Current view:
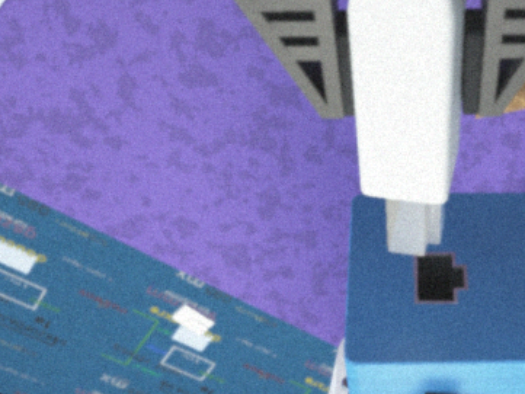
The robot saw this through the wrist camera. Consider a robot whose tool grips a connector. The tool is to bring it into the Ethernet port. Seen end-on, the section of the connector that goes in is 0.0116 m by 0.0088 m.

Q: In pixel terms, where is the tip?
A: x=411, y=231
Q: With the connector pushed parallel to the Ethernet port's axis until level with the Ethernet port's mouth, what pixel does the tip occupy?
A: x=412, y=280
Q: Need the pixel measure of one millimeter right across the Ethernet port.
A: 5.1
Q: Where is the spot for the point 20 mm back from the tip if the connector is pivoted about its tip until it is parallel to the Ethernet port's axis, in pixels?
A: x=411, y=146
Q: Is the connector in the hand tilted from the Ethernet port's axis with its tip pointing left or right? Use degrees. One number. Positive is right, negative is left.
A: 0
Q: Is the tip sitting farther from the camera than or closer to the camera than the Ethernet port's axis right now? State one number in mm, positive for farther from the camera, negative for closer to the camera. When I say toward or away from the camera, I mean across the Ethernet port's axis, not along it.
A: -0.9
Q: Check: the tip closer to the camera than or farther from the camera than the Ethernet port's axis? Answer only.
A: closer
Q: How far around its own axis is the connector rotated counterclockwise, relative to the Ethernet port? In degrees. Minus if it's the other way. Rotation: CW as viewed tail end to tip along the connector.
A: -11
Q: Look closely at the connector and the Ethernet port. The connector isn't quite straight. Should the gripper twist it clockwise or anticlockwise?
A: anticlockwise
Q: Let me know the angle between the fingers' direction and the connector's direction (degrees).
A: 2
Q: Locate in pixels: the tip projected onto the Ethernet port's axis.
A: x=436, y=228
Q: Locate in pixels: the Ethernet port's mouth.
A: x=435, y=277
